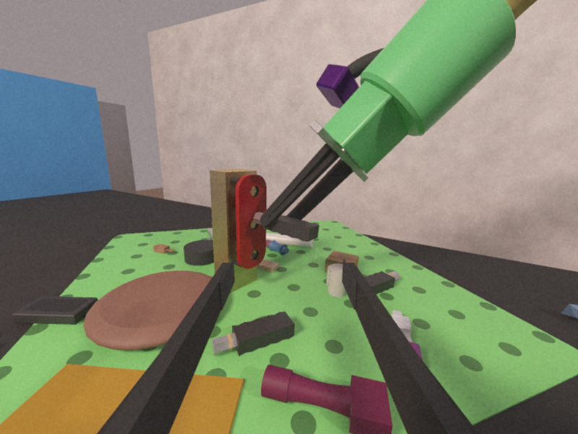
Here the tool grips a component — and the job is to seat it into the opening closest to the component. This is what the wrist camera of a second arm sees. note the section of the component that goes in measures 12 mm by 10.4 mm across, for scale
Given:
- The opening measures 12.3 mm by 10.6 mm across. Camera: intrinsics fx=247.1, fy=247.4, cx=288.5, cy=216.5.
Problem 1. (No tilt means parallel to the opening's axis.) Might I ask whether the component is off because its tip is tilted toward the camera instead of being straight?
Yes

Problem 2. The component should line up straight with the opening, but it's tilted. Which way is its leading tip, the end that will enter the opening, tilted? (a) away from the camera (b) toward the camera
b

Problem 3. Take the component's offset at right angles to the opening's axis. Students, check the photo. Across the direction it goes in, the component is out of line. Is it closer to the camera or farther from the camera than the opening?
Closer

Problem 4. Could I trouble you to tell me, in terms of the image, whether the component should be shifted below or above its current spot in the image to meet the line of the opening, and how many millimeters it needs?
Below, 7.4 mm

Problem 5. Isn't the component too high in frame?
Yes

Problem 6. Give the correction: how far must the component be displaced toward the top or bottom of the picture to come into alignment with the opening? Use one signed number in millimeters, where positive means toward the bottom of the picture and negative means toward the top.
+7.4 mm
